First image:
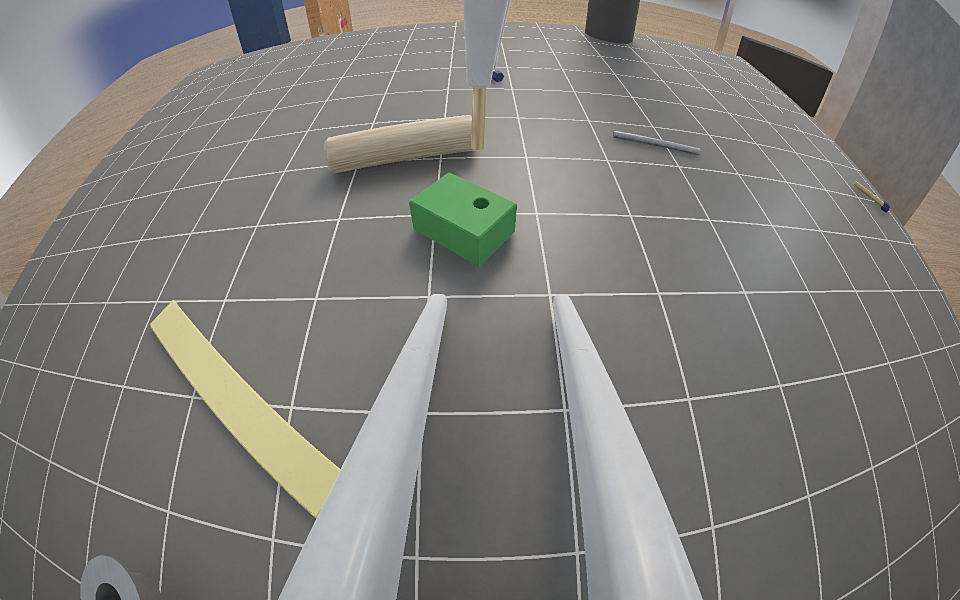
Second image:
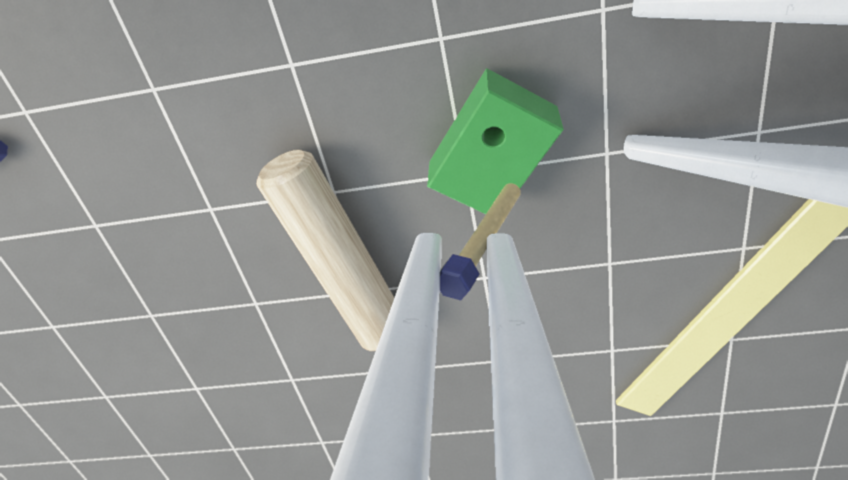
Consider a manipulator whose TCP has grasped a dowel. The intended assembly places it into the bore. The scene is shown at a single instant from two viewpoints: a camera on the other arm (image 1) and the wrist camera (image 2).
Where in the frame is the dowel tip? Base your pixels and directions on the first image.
x=477, y=148

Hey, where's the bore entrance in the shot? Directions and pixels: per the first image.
x=480, y=203

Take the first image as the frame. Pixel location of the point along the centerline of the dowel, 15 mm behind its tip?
x=478, y=106

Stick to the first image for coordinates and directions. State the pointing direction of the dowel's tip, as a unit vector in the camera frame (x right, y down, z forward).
[-0.03, 0.84, 0.54]

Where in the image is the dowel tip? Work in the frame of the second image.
x=512, y=191

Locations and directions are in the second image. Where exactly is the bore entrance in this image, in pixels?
x=493, y=137

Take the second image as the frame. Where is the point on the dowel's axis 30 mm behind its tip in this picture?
x=467, y=260

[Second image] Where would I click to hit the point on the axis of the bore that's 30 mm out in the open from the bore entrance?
x=497, y=192

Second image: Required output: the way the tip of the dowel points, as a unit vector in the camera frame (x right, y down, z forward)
[0.42, -0.56, 0.71]

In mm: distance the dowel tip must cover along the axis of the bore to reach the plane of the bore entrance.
28.3 mm

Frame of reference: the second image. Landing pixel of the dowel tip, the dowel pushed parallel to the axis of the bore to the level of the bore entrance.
x=506, y=139

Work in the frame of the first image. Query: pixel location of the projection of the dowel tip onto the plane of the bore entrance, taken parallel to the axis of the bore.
x=478, y=208

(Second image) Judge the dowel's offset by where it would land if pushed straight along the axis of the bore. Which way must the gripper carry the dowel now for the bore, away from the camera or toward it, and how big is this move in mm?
Toward the camera, 1.1 mm.

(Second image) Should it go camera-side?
Yes.

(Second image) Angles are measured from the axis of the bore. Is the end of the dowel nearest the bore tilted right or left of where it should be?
right

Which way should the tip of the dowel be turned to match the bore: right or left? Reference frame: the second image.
Left

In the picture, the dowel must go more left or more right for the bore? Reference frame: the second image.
More left
